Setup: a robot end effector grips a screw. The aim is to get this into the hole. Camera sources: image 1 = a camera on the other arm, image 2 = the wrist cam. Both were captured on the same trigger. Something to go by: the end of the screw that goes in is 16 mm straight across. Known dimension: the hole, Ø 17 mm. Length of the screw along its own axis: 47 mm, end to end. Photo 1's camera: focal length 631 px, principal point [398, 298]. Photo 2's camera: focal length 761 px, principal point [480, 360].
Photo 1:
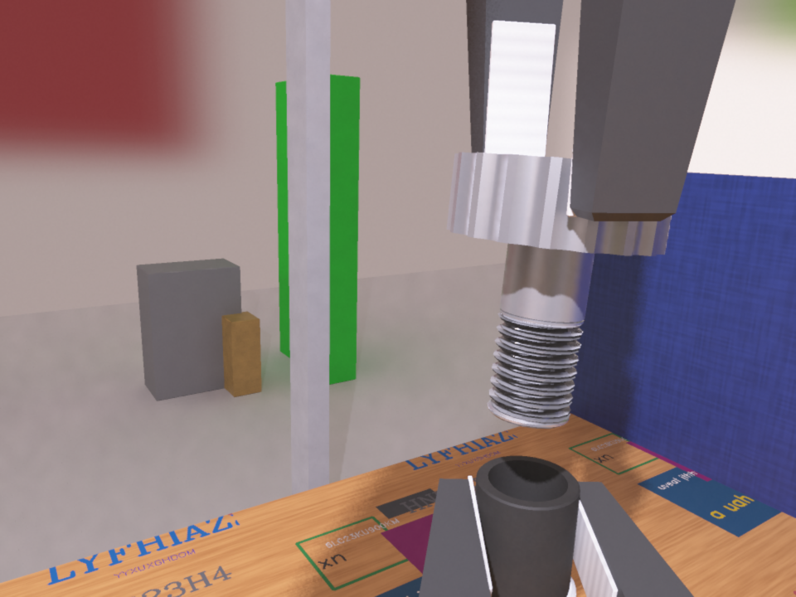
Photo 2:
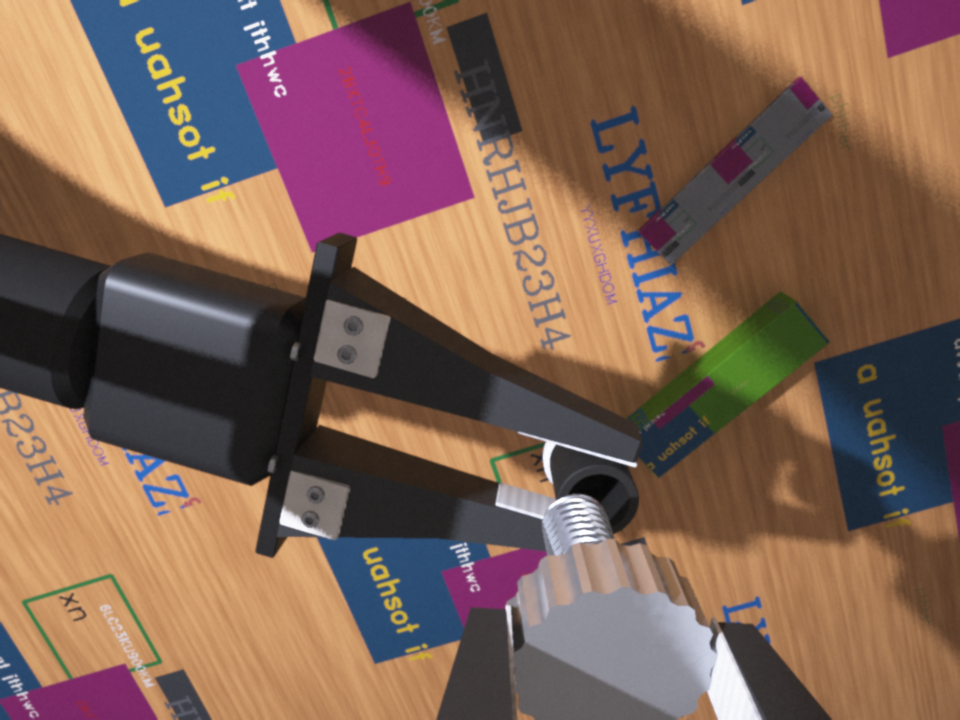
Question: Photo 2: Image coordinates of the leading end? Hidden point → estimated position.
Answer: [574, 520]
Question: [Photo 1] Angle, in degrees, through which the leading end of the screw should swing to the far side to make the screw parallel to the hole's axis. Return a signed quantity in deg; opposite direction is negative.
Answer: 4
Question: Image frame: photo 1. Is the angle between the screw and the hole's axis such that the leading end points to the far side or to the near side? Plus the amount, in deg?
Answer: Near side, 4°
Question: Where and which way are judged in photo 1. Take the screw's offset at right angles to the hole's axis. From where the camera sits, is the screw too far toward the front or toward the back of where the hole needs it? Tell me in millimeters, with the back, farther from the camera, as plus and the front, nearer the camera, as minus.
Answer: -10.9 mm
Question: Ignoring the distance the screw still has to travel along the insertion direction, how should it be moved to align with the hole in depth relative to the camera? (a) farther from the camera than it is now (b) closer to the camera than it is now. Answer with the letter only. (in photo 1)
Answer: a
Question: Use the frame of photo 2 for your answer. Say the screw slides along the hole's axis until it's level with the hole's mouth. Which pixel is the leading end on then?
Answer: [565, 481]
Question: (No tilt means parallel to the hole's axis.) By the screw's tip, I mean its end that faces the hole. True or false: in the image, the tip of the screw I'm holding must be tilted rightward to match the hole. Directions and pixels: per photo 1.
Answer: True
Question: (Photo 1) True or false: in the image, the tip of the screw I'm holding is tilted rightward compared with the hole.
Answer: False
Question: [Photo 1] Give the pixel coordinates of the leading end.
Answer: [527, 413]
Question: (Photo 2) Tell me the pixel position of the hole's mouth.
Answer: [598, 502]
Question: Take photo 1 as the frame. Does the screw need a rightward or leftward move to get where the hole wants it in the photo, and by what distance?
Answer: Rightward, 1.2 mm
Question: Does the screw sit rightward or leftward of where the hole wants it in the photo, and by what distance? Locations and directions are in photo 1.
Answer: Leftward, 1.2 mm
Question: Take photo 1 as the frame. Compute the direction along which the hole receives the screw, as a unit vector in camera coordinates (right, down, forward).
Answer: [-0.03, 0.97, 0.25]
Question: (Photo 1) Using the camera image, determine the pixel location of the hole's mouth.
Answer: [527, 479]
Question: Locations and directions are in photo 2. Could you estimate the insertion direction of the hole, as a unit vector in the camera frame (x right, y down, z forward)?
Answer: [0.00, -0.32, 0.95]
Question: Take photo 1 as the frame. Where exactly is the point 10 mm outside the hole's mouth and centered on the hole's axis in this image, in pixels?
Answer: [531, 437]
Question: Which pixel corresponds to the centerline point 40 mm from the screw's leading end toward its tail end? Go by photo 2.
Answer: [605, 642]
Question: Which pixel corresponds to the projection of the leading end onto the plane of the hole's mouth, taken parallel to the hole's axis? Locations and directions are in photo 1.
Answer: [519, 506]
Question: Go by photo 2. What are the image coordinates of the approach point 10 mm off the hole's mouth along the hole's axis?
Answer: [603, 522]
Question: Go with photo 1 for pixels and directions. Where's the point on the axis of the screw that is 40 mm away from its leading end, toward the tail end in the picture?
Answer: [556, 203]
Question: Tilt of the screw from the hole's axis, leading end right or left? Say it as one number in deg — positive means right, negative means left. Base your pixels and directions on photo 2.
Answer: -1
